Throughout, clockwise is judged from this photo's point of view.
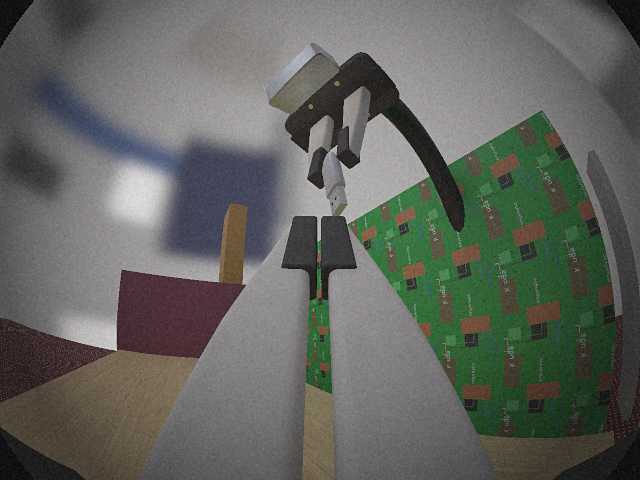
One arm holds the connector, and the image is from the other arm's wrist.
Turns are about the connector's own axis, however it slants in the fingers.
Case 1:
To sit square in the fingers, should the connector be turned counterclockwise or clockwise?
clockwise
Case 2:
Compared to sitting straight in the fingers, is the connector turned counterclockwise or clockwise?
counterclockwise
